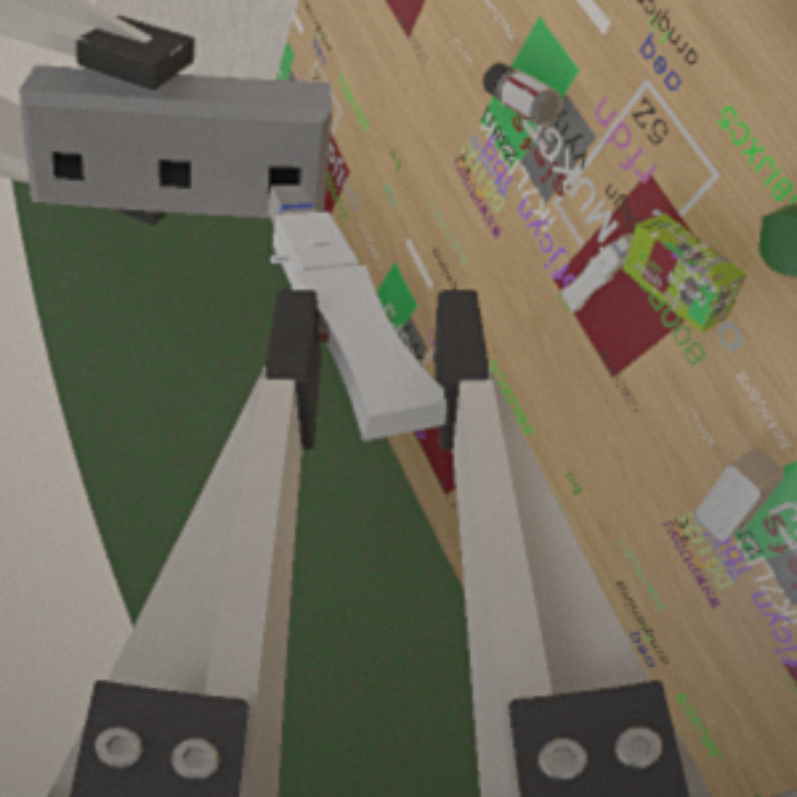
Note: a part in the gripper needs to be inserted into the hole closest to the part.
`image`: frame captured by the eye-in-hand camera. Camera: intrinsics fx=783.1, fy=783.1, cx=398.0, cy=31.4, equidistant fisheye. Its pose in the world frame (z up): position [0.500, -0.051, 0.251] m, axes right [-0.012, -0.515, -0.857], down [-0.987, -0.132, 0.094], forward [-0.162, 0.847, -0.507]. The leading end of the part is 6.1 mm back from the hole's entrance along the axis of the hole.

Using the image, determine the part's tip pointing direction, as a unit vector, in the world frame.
[0.22, 0.97, -0.12]
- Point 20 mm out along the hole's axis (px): (285, 231)
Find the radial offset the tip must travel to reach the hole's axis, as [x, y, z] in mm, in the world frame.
[1.0, -0.3, 0.0]
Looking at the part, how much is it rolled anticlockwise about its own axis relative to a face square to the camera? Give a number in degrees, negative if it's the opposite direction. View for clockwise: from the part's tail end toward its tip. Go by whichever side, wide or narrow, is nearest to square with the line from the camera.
-29.5
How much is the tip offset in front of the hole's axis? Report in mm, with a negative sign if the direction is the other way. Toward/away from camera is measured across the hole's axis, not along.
-1.1
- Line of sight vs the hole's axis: 33.2°
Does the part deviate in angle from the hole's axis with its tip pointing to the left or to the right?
Left
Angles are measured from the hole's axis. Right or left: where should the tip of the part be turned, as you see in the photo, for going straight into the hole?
right
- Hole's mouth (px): (284, 180)
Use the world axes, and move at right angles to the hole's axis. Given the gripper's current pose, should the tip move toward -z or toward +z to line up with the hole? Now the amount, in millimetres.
0.0 mm
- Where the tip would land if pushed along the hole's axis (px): (284, 183)
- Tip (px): (284, 198)
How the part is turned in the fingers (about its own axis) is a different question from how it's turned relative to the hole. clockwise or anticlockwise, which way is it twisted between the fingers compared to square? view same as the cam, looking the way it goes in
clockwise
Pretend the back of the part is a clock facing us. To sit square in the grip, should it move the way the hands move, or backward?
It should move backward, 9.9°.
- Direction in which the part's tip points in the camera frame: [-0.40, -0.35, 0.85]
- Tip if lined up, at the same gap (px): (284, 194)
